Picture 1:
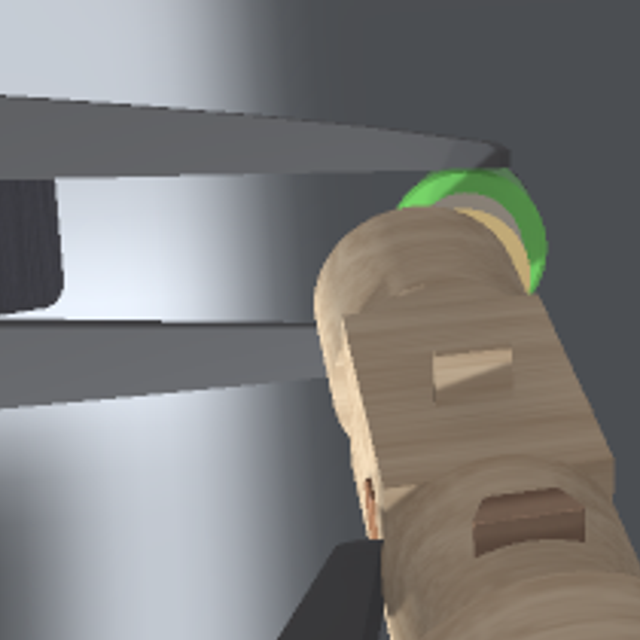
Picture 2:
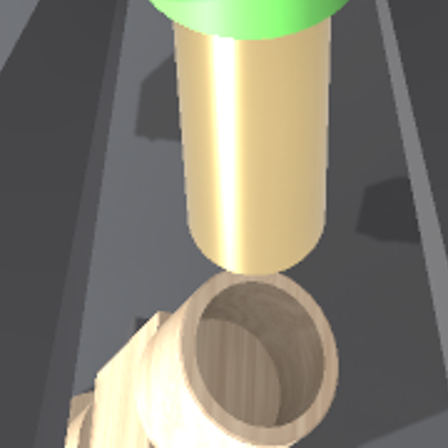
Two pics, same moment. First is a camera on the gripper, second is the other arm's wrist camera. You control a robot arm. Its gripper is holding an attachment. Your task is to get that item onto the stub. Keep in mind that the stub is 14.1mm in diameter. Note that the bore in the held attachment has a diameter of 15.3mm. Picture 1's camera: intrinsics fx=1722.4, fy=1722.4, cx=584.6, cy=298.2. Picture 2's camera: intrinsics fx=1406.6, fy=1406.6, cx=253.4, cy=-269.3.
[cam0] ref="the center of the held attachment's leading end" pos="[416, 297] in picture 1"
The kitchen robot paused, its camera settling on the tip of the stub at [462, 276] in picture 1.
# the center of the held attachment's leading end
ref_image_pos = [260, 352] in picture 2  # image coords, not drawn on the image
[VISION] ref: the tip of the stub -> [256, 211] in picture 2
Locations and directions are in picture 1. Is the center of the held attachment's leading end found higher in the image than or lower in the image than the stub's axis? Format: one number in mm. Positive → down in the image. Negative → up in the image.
0

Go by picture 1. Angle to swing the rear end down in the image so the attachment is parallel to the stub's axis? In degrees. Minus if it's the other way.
-22

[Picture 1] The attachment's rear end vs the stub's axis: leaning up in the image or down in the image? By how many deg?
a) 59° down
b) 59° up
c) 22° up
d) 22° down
d

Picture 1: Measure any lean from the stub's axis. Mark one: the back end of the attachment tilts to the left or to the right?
right
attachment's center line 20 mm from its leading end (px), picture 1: [453, 409]
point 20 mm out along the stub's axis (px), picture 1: [460, 296]
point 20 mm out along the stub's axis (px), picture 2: [258, 315]
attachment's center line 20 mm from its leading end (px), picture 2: [198, 404]
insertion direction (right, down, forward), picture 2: [-0.01, -0.79, -0.62]
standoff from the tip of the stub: 21 mm
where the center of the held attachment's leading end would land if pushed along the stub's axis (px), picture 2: [258, 247]
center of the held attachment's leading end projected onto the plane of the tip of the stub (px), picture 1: [424, 276]
